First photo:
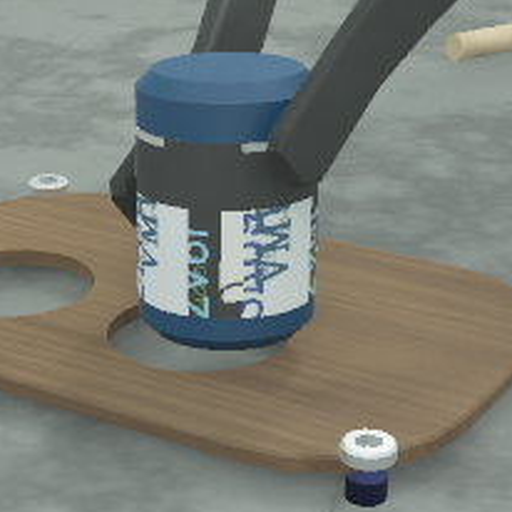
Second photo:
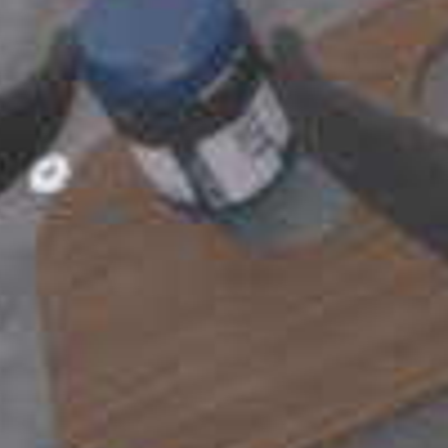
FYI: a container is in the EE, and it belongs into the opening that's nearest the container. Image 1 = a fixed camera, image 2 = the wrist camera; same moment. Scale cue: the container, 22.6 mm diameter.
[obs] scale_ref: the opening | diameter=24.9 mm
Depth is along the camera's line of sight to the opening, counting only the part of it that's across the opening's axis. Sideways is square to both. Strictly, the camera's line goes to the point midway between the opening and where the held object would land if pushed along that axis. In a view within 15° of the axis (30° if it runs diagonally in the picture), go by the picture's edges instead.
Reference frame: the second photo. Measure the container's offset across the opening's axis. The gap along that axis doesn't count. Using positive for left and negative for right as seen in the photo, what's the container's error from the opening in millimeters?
+5.9 mm
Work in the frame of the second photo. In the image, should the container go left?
No
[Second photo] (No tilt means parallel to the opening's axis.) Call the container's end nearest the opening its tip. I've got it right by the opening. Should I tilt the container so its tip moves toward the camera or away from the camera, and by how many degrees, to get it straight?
Tip toward the camera, 4°
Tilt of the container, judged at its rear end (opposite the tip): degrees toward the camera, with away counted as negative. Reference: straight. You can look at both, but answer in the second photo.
4°
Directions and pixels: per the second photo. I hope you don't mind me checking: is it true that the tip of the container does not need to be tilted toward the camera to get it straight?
No
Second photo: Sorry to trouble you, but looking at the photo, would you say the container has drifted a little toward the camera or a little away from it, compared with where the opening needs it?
away
